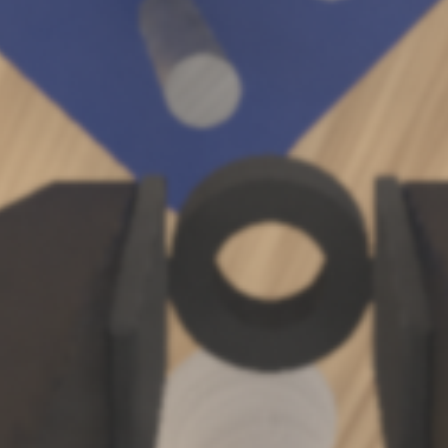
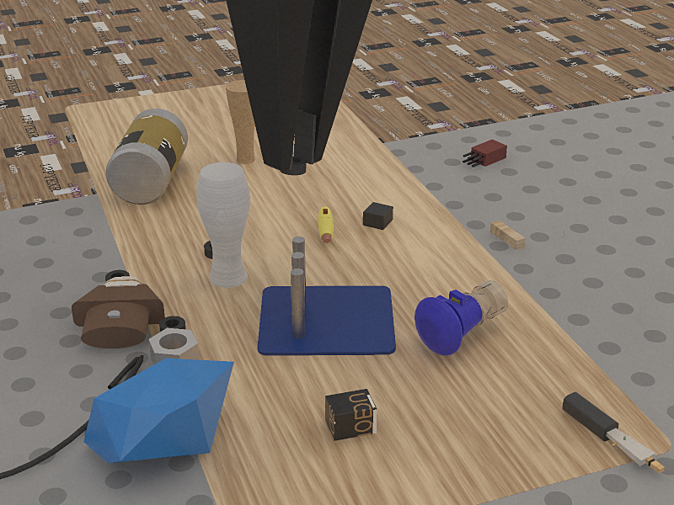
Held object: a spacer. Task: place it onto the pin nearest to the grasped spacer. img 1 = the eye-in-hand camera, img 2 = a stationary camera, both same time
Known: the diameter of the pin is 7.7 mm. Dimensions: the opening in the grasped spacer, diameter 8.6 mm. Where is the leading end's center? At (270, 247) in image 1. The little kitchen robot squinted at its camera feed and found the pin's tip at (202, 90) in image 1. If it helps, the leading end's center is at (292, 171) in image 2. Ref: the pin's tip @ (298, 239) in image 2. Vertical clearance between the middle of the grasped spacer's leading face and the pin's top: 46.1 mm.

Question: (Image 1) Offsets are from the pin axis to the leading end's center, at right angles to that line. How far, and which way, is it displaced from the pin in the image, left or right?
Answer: 1 mm right

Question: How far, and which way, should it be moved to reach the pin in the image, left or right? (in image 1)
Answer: 1 mm left

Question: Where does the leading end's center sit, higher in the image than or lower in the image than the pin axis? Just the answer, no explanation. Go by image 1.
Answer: Lower

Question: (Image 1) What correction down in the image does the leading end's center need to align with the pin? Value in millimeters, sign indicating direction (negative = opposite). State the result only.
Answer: -3

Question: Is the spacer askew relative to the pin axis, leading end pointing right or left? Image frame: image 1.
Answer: Right

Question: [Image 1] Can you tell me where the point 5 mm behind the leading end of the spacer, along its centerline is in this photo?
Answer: (270, 269)

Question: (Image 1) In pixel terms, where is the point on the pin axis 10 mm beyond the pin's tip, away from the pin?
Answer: (212, 112)

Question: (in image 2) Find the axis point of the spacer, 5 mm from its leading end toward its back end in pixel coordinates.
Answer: (293, 163)

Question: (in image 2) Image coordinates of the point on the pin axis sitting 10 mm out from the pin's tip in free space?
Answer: (298, 225)

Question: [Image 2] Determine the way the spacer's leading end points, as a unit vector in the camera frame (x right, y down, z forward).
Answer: [-0.06, 0.92, 0.39]

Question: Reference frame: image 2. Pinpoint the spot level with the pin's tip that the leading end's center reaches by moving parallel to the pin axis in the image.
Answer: (294, 238)

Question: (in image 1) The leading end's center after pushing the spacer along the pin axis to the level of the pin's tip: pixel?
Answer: (210, 117)
